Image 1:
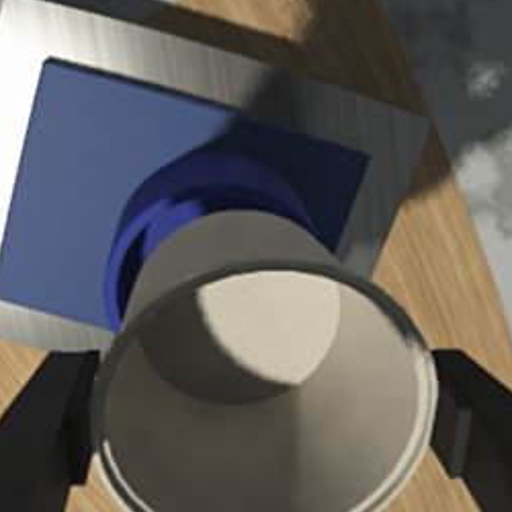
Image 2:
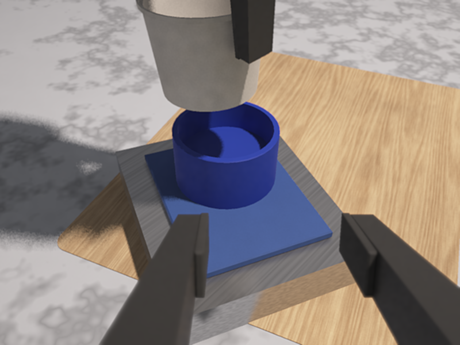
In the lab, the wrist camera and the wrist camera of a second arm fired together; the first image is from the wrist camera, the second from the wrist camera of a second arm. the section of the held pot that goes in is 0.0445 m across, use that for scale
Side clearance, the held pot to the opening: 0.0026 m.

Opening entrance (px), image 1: (218,296)
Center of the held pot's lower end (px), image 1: (238,314)
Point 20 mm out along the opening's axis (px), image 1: (222,333)
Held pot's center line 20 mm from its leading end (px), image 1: (250,359)
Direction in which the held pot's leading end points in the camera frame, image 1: [-0.04, -0.37, 0.93]
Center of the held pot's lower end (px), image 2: (210,86)
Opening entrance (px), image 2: (225,127)
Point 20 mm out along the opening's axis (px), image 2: (226,93)
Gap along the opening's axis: 2.5 cm
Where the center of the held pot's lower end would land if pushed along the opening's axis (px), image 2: (211,130)
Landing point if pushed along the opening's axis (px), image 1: (231,267)
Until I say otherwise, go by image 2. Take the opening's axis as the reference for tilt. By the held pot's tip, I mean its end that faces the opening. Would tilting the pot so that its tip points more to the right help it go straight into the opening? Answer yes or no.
no
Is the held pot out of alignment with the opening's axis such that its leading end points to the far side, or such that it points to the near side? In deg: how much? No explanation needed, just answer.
Near side, 1 degree
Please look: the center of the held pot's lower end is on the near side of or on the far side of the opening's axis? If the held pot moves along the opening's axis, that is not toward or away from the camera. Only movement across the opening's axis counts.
Near side
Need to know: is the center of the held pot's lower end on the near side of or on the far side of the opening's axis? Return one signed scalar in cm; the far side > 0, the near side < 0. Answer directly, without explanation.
-0.2
